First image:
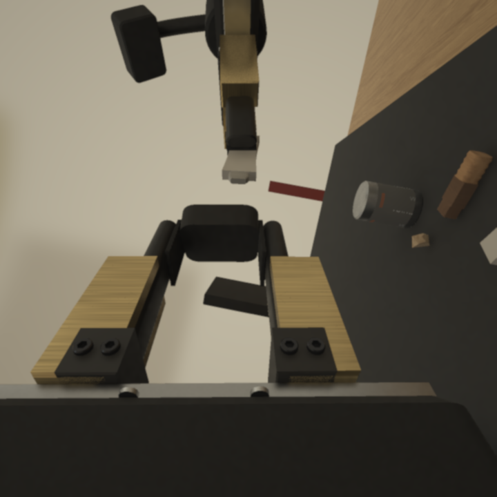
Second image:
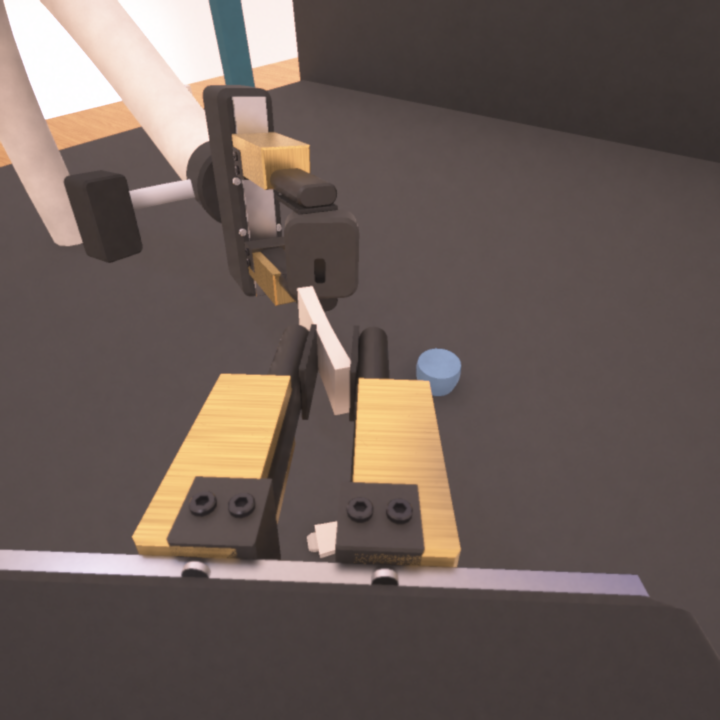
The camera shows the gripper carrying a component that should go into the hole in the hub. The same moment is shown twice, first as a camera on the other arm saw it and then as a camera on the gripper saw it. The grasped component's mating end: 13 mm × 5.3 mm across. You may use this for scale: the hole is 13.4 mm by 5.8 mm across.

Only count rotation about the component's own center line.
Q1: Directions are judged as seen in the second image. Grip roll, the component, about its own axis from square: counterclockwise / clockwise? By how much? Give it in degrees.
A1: Clockwise, 1°
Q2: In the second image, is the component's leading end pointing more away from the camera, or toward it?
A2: Away
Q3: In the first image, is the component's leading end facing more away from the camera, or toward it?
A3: Toward
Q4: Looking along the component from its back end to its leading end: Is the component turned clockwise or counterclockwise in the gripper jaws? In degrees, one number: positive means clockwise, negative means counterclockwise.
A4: 1
